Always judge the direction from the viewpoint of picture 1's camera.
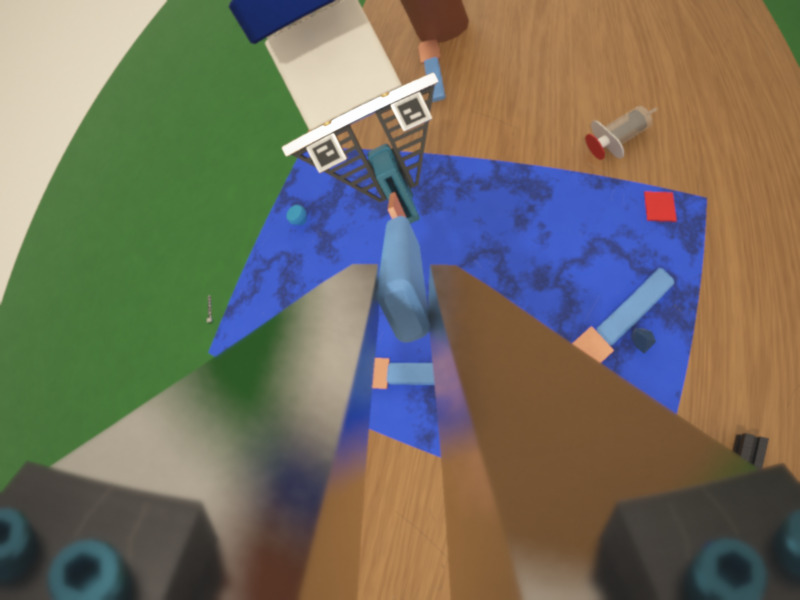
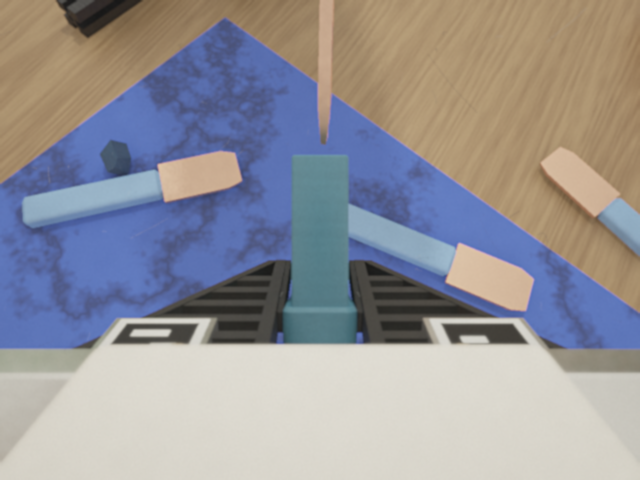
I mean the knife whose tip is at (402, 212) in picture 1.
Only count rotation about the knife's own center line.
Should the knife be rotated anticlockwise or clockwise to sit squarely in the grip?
clockwise
